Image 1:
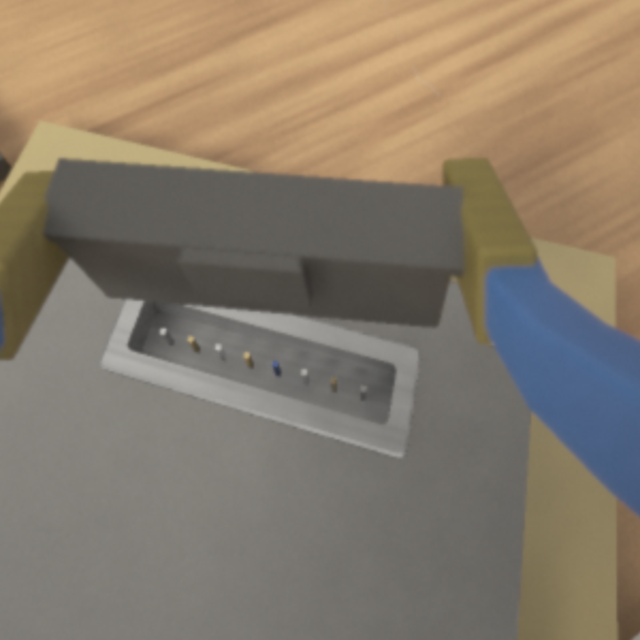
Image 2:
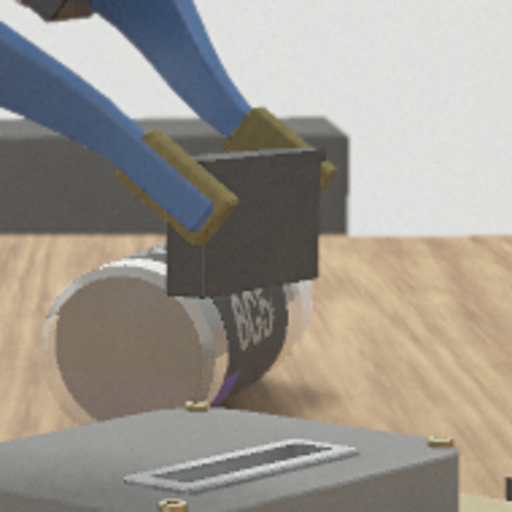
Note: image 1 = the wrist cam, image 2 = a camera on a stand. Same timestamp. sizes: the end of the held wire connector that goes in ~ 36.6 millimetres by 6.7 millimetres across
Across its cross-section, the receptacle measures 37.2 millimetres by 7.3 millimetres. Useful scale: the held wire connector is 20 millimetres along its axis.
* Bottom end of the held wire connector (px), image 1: (272, 280)
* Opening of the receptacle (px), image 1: (259, 356)
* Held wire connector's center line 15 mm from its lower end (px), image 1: (255, 231)
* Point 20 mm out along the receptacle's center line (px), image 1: (244, 316)
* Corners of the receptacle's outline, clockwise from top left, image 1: (146, 294), (397, 364), (387, 426), (124, 349)
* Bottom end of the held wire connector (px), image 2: (244, 287)
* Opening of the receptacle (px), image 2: (244, 462)
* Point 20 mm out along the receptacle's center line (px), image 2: (244, 334)
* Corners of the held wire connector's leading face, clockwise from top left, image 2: (163, 296), (281, 276), (320, 278), (204, 299)
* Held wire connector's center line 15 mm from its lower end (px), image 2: (245, 188)
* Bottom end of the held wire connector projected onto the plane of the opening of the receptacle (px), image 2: (244, 467)
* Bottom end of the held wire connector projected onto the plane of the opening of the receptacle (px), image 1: (288, 343)

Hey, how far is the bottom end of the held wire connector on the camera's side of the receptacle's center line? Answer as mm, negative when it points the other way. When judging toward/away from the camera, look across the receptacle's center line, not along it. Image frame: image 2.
4.2

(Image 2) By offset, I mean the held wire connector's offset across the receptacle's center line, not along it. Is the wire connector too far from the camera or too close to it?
Too close to the camera, by 4.2 mm.

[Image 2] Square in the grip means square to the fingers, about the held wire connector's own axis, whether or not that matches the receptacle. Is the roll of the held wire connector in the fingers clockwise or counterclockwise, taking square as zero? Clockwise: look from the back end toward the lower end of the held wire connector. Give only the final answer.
Clockwise

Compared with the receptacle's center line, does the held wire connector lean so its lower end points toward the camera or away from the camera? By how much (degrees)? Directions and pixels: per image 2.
2° toward

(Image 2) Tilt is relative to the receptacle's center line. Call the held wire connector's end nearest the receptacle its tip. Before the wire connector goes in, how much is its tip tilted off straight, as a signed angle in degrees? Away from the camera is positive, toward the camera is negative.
-2°

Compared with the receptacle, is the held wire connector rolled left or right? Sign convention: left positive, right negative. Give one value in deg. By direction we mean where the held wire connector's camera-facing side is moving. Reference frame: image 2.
-9
